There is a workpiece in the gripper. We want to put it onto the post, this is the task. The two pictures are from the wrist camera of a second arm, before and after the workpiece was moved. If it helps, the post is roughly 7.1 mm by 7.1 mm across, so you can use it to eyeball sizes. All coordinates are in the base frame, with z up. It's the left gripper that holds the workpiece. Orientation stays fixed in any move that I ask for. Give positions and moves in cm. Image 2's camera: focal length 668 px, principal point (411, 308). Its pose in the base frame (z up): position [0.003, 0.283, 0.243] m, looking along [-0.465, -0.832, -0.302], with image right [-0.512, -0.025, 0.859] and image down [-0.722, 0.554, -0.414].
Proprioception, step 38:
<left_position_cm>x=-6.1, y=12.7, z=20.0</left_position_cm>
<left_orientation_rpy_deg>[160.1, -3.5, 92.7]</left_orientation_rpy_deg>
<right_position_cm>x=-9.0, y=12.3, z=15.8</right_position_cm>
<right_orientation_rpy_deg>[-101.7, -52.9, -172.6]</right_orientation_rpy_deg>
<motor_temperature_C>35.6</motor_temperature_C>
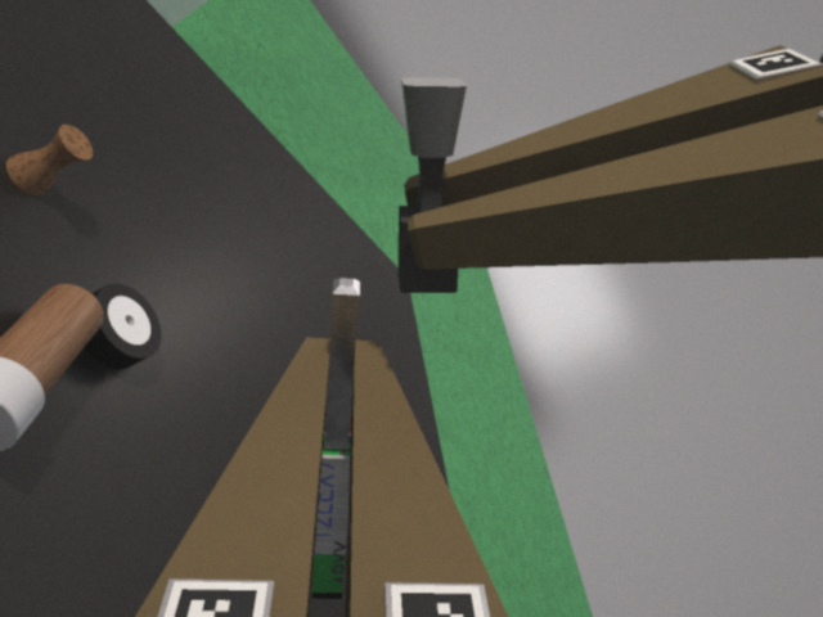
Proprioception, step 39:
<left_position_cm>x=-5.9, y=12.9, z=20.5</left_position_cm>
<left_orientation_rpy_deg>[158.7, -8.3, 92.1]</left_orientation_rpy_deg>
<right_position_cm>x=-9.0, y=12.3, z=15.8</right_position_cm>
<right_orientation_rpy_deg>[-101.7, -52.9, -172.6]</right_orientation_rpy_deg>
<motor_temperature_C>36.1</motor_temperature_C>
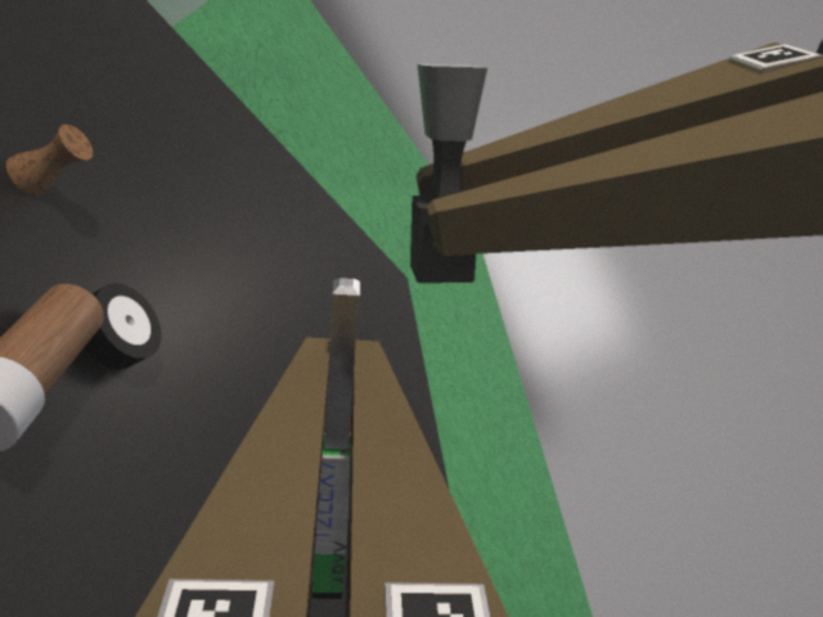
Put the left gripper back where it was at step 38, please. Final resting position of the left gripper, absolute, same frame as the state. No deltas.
x=-6.1, y=12.7, z=20.0
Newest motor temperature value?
36.1 C
